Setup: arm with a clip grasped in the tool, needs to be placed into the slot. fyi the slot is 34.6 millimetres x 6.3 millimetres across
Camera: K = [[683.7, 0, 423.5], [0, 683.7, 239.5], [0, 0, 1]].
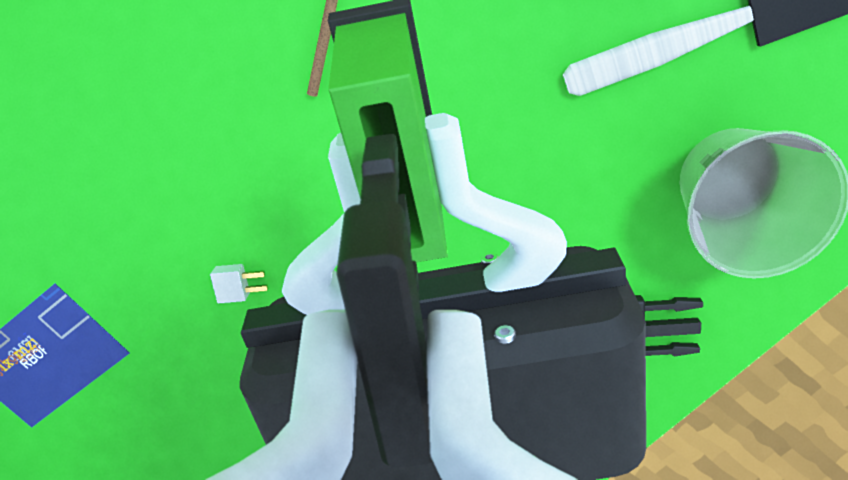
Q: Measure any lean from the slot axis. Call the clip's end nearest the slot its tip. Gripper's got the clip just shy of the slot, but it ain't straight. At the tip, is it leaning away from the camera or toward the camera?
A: Away
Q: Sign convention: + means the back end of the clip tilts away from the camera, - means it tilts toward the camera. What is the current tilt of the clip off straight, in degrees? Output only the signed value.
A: -6
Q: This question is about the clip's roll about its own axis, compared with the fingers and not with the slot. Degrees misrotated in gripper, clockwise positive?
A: -9°
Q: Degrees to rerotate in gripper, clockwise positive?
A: +9°
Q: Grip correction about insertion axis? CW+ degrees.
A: +9°
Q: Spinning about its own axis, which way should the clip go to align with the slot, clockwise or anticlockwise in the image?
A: It should go anticlockwise.
